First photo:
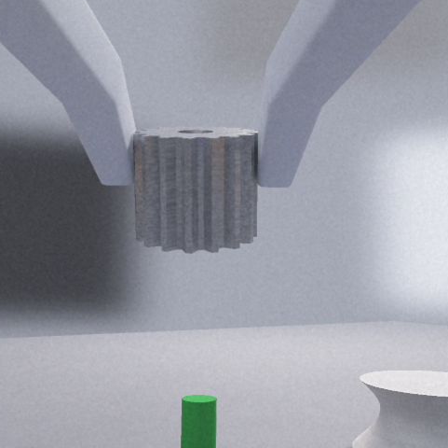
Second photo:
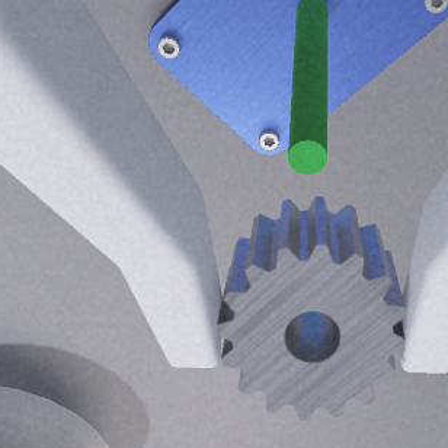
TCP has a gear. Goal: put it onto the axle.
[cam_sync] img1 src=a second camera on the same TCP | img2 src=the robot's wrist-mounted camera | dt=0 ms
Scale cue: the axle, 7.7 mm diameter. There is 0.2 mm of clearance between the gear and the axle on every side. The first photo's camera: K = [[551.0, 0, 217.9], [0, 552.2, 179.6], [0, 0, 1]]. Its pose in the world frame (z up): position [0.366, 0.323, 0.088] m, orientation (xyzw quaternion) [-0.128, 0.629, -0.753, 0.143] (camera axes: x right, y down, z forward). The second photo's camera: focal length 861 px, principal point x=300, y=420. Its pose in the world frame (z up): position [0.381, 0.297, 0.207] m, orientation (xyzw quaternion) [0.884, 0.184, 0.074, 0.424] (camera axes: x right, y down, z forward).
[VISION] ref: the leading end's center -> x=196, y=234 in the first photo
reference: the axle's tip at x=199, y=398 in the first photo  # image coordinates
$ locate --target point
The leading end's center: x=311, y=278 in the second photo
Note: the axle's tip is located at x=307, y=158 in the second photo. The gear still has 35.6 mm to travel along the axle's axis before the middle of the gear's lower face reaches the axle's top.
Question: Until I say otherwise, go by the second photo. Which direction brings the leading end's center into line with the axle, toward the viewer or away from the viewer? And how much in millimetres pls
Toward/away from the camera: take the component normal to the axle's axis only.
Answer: 1 mm away

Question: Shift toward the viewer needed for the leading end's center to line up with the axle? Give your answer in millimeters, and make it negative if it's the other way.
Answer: -1

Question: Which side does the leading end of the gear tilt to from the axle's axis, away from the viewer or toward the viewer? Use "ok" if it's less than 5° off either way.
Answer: Away

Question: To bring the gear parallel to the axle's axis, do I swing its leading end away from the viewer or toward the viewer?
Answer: Toward

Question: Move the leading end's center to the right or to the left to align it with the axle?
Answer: Left

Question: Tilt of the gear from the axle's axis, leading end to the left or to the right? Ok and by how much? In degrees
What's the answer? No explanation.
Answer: 1° left
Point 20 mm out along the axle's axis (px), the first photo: x=201, y=304
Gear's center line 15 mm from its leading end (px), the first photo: x=195, y=169
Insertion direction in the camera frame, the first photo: [-0.01, 0.98, -0.18]
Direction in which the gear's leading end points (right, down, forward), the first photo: [0.00, 0.98, 0.18]
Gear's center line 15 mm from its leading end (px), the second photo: x=312, y=313
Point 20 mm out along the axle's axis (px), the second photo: x=305, y=223
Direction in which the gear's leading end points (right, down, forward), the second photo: [0.01, -0.50, 0.86]
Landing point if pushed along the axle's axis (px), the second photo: x=314, y=154
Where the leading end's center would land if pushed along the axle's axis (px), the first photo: x=193, y=399

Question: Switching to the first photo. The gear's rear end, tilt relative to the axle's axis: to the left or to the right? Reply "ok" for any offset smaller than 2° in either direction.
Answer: ok
